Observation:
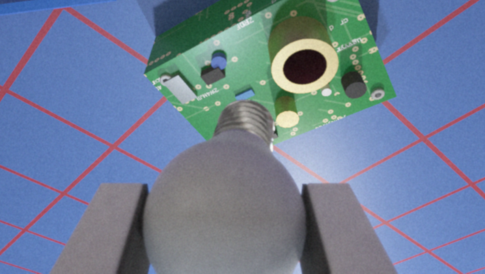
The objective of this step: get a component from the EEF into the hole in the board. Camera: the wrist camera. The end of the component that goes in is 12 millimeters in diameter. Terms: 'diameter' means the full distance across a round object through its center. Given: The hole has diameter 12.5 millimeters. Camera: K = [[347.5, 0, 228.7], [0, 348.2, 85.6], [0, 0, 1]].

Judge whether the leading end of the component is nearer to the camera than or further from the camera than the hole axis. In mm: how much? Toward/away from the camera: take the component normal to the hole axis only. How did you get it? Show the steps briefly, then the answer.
Leading end at (246, 122), hole at (304, 67)
Gap along the axis ≈ 27.3 mm
Pushed straight in, it lands at (242, 51)
Its miss has a component of 26.9 px nearer to the camera
Scale that way ≈ 2.96 px/mm
Offset = 26.9 / 2.96 = 9.1 mm
Answer: Nearer, 9.1 mm
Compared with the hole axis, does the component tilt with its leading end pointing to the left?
No
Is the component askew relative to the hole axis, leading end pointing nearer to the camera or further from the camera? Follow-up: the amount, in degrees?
Further, 14 deg
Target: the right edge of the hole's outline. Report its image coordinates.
(327, 63)
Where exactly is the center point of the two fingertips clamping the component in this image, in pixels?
(225, 212)
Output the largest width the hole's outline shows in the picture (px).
45 px
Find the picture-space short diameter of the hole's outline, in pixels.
35 px
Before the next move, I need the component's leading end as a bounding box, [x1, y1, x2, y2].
[220, 98, 273, 145]
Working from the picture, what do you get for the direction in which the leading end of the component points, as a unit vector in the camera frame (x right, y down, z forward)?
[0.17, -0.44, 0.88]
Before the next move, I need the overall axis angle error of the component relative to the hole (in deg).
15 deg
